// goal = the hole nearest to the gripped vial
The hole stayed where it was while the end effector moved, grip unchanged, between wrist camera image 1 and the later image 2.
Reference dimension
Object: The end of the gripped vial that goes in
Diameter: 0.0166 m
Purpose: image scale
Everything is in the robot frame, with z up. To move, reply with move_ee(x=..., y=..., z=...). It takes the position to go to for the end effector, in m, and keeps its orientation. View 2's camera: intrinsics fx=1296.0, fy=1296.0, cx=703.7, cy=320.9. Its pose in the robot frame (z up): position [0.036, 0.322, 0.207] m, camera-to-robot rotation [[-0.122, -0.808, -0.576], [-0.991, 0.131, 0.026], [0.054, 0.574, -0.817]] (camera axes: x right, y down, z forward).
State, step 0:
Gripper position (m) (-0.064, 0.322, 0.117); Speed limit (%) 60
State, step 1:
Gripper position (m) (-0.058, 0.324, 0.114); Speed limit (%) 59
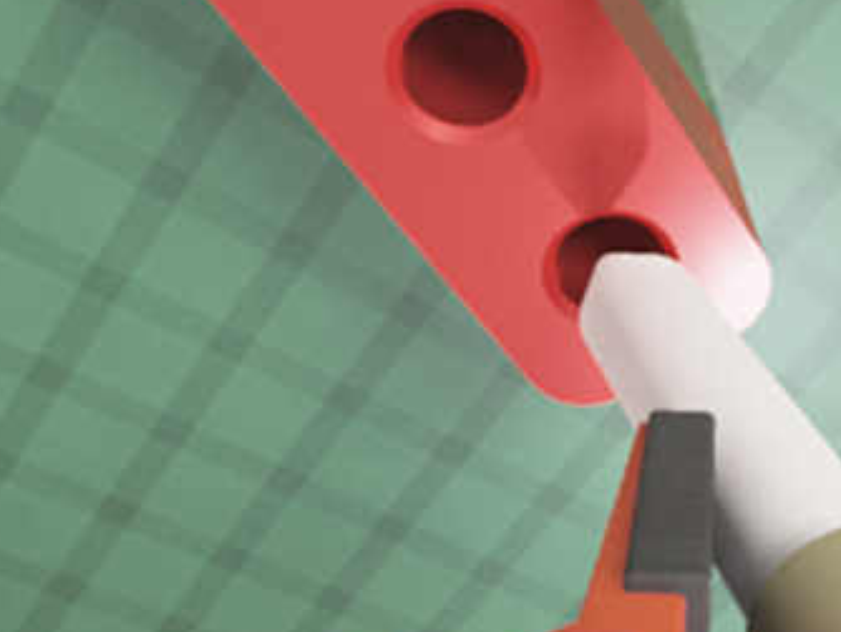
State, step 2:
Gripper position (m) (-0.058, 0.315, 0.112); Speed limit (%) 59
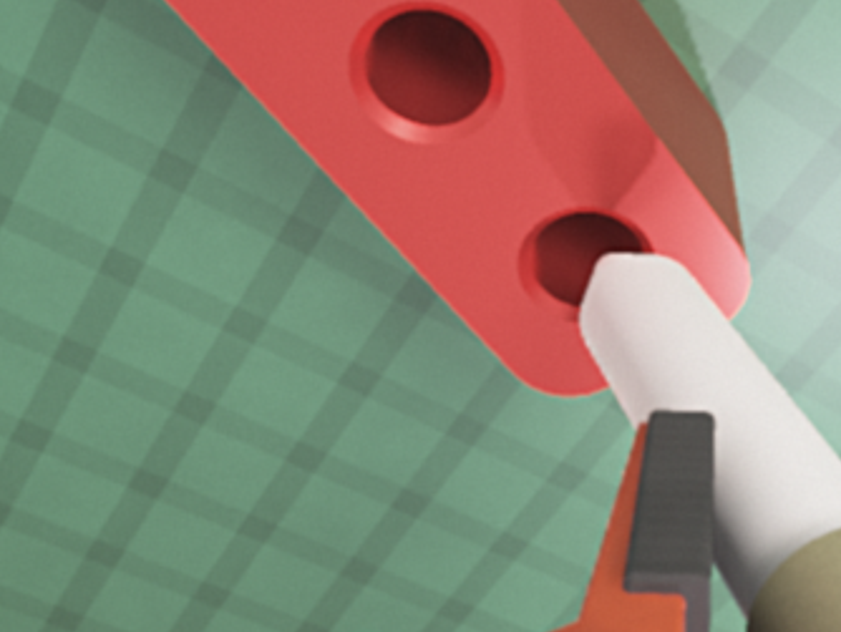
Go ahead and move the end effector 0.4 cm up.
move_ee(x=-0.058, y=0.315, z=0.116)
